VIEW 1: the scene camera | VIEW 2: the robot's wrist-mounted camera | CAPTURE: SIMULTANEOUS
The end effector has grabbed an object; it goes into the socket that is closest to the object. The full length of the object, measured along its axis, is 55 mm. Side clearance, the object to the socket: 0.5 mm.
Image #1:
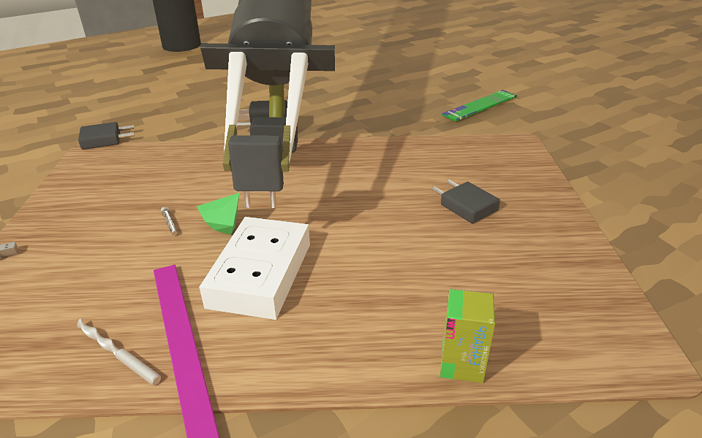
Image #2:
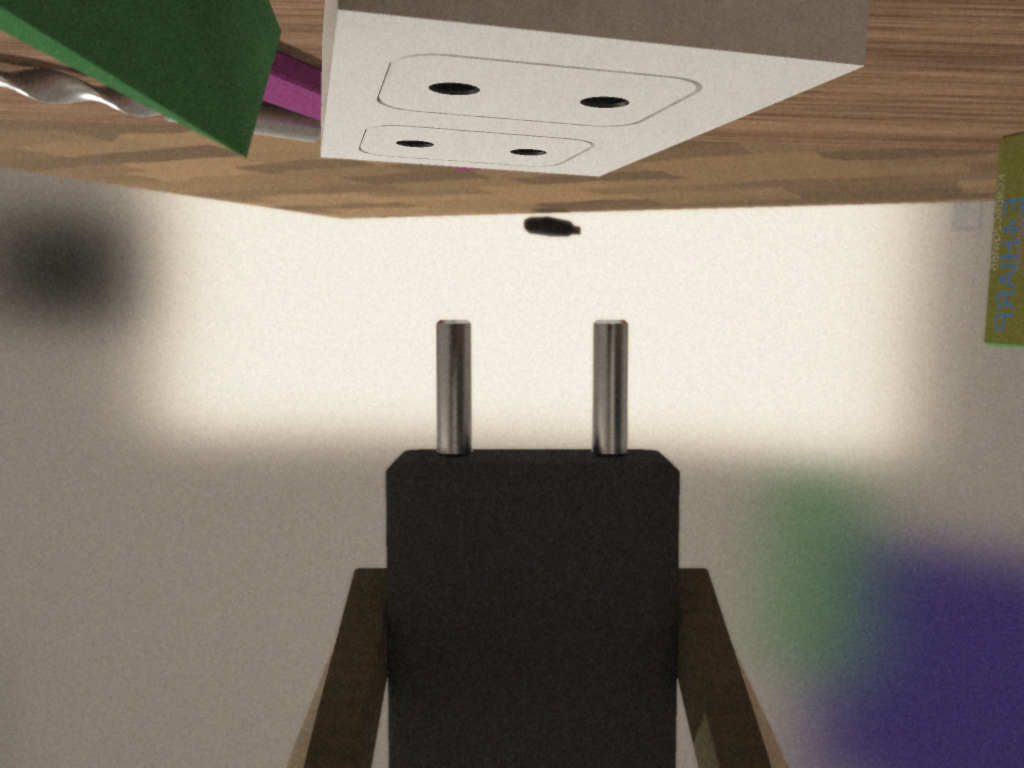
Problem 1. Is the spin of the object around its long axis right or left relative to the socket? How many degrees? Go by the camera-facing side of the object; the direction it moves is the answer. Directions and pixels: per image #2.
left, 13°
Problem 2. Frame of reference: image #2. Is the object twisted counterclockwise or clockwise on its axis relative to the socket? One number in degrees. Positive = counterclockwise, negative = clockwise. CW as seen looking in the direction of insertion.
+13
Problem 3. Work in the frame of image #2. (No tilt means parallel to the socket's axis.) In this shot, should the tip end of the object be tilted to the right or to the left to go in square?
It should be tilted to the right.
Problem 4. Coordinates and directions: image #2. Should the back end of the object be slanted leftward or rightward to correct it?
It should be slanted leftward.
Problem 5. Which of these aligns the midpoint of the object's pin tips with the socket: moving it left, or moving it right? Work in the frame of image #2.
left
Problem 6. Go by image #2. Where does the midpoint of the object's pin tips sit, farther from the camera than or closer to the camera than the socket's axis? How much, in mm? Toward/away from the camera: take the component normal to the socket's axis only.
closer, 3.7 mm
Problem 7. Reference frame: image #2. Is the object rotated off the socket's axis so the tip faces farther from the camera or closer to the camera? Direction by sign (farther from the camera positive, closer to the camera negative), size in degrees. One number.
+1
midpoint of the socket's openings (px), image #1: (262, 239)
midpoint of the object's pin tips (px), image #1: (260, 206)
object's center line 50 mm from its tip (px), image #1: (255, 145)
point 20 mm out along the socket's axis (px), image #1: (259, 217)
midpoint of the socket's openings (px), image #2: (531, 95)
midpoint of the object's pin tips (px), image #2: (532, 319)
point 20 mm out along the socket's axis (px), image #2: (525, 260)
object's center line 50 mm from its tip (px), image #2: (531, 720)
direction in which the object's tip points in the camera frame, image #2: [0.00, -1.00, -0.07]
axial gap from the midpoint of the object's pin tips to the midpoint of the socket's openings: 27.3 mm
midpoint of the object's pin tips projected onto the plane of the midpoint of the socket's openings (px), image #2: (540, 88)
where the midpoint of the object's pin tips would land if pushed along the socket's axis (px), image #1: (264, 236)
